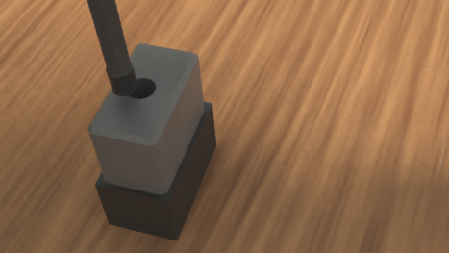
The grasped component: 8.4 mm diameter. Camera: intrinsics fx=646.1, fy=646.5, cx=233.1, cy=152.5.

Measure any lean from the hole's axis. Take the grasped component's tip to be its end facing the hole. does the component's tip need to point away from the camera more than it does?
no

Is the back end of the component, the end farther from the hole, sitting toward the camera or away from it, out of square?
Toward the camera

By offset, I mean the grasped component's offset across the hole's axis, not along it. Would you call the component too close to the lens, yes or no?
Yes

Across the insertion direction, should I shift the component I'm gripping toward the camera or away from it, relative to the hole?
I should shift it away from the camera.

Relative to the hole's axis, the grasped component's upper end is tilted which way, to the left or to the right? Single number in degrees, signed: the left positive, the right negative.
0.7

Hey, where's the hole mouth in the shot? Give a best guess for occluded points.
(141, 88)

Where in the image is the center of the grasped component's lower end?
(125, 88)

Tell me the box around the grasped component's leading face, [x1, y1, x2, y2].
[115, 80, 135, 95]

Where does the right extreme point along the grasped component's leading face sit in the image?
(134, 86)

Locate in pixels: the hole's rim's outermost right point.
(155, 85)

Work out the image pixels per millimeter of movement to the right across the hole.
3.1

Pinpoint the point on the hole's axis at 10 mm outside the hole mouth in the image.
(136, 65)

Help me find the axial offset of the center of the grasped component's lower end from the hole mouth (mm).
3

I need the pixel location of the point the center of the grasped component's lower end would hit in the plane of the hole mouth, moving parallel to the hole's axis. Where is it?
(126, 94)
